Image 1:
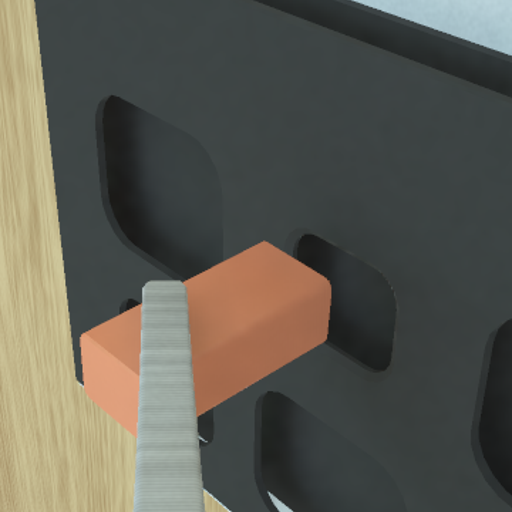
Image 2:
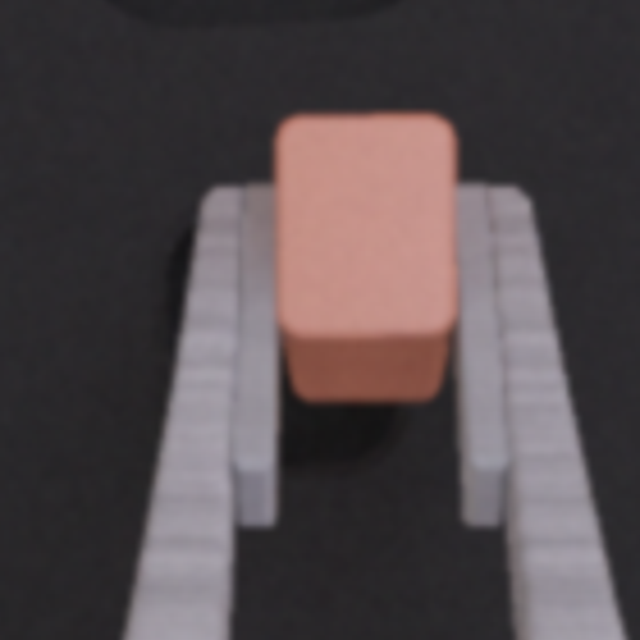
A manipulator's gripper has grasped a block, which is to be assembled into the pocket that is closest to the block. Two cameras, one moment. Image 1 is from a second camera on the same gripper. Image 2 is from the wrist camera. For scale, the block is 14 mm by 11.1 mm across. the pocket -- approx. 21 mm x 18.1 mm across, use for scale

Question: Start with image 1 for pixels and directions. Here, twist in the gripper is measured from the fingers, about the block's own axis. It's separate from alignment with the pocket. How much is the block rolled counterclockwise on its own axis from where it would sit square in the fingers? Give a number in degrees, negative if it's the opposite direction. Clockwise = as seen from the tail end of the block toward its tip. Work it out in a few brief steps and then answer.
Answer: Across its tip, its midline runs from [260, 268] to [331, 313]
Square in the fingers, that would run from [260, 268] to [331, 313]
So it's rolled about 0°
Answer: 0
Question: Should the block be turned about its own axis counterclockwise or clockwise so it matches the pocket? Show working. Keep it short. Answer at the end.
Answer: Across its tip, its midline runs from [260, 268] to [331, 313]
Matched to the pocket, that would run from [260, 270] to [331, 311]
So it's rolled about 3° clockwise
Answer: Counterclockwise
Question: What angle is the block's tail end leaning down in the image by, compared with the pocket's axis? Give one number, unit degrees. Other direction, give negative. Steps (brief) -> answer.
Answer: Tip at [294, 290]
30 mm back along its center line: [127, 382]
If it were straight, that would be at [122, 376]
The difference has a component of 7.9 px down in the image
At about 7.8 px/mm, that's 7.9 / 7.8 = 1.0 mm
Its tail end leans asin(1.0 / 30) = 2° that way, so its tip points up in the image
Answer: 2
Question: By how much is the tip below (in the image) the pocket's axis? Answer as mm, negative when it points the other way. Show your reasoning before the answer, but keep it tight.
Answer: Tip at [294, 290], pocket at [337, 305]
Gap along the axis ≈ 9.0 mm
Pushed straight in, it lands at [340, 267]
Its miss has a component of 31.9 px up in the image
Scale that way ≈ 6.84 px/mm
Offset = 31.9 / 6.84 = 4.7 mm
Answer: -4.7
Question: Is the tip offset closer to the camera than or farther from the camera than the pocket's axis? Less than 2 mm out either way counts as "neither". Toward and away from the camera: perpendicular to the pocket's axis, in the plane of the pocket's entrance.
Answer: Closer
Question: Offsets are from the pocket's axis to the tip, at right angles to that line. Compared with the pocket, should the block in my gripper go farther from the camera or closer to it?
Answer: It should go farther from the camera.
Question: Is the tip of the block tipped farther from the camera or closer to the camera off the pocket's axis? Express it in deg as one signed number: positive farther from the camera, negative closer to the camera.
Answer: 1
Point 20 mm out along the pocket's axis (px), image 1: [234, 358]
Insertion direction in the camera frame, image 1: [0.80, -0.39, 0.45]
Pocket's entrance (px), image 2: [280, 333]
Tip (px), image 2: [366, 309]
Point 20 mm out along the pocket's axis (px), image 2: [273, 281]
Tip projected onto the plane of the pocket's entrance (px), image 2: [364, 332]
